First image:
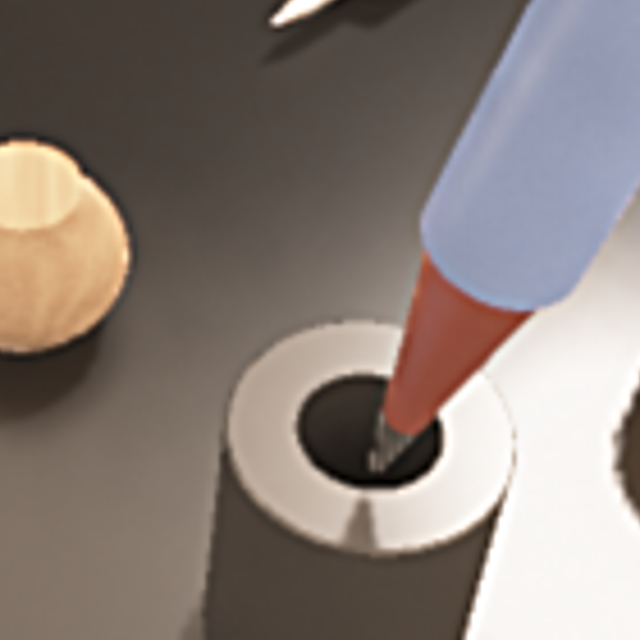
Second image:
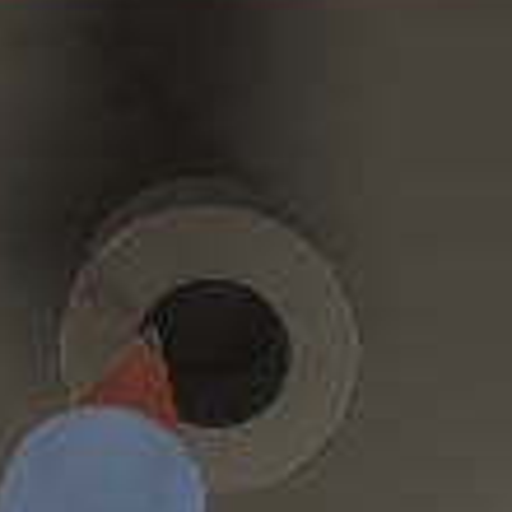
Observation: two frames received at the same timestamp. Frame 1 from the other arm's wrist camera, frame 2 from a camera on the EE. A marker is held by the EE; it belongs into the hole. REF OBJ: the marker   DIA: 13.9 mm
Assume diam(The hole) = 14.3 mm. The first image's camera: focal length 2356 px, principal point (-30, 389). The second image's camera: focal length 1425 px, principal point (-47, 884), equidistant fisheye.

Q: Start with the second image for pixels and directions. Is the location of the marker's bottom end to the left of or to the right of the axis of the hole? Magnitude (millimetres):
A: 5.8 mm left

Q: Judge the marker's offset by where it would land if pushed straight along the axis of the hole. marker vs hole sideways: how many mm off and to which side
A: 5.8 mm, left

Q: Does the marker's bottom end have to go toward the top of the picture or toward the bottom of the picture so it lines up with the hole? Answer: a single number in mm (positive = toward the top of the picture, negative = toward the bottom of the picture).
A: -2.1

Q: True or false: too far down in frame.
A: False

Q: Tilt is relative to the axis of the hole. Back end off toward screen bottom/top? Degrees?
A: Toward screen bottom, 10°
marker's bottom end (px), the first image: (376, 465)
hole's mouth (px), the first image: (370, 431)
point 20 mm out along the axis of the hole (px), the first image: (397, 296)
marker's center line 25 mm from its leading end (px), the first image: (469, 300)
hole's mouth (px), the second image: (212, 354)
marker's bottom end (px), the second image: (150, 333)
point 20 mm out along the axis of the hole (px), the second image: (221, 404)
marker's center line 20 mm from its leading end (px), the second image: (125, 423)
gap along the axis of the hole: 2.9 mm
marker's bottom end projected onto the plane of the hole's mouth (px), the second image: (150, 327)
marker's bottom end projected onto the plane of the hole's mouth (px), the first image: (372, 483)

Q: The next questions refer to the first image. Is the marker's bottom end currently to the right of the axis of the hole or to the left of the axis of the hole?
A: right

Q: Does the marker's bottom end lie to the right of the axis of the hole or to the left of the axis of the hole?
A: right
